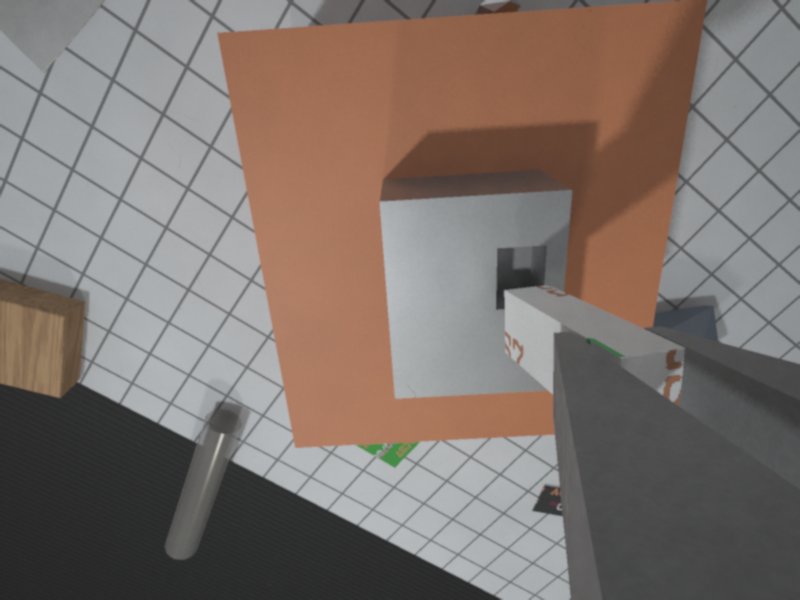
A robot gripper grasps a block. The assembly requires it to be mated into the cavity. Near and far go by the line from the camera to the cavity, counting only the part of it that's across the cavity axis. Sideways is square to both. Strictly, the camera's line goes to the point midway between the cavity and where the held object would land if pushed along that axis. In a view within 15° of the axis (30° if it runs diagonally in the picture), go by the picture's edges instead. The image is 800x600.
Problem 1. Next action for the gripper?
Swing the block's rear end 14.2 degrees left and 2.4 degrees farther from the camera, pivoting on its tip. Move the block 3.9 mm right and 6.6 mm closer to the camera. Then guide it straight in.
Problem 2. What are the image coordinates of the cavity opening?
[520, 278]
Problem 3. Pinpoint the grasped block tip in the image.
[526, 318]
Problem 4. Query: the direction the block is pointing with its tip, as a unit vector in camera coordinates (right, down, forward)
[-0.19, -0.25, 0.95]
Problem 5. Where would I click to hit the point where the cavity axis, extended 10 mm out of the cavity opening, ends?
[529, 293]
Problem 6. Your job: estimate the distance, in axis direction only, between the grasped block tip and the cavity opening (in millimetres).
8.9 mm
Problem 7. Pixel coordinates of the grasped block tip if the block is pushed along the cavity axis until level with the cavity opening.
[518, 304]
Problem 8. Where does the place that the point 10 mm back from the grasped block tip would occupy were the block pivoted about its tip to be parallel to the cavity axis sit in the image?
[536, 337]
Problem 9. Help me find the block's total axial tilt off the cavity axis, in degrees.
14.4 degrees
